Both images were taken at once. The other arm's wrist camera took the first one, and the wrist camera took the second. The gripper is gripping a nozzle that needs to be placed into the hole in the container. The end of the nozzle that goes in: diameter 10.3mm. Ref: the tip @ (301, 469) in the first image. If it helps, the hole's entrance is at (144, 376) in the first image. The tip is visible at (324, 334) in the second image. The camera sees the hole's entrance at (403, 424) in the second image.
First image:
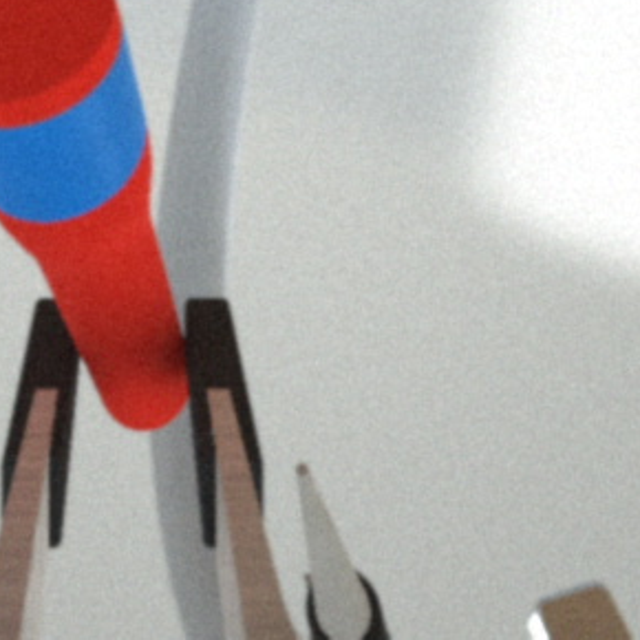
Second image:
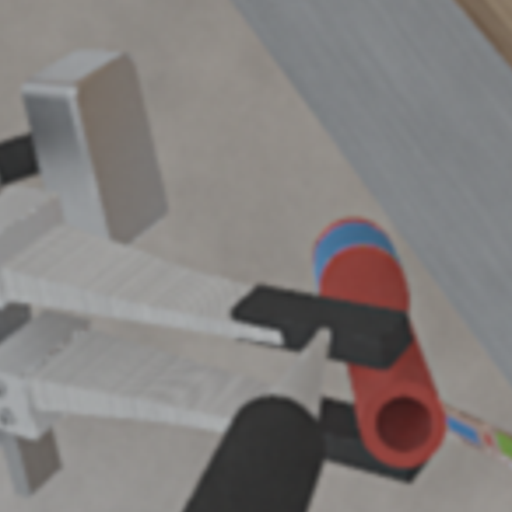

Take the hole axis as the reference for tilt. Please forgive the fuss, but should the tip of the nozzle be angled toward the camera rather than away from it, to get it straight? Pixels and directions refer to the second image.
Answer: Yes
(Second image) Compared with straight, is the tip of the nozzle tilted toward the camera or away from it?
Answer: The tip is tilted 6° away from the camera.
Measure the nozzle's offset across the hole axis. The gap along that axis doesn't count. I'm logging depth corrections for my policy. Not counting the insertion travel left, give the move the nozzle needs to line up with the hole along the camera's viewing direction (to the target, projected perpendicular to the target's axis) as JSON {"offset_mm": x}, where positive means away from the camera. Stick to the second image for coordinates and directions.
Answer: {"offset_mm": 25}
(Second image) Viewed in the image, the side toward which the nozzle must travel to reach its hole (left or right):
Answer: Right
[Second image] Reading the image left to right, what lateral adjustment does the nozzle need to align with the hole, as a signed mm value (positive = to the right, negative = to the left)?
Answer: +10 mm
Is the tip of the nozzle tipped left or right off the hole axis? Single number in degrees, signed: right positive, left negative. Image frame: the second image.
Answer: 11
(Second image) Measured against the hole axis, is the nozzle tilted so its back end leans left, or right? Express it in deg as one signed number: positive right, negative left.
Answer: -11
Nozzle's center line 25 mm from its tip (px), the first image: (324, 546)
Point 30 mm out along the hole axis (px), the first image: (167, 437)
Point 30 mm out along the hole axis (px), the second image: (428, 506)
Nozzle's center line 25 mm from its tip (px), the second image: (302, 384)
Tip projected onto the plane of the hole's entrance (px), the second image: (319, 309)
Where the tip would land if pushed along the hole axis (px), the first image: (299, 444)
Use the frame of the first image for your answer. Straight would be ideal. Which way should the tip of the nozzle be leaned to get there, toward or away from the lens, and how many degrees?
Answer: Toward the lens, 12°
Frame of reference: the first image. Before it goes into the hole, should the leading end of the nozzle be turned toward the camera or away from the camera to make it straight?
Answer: toward
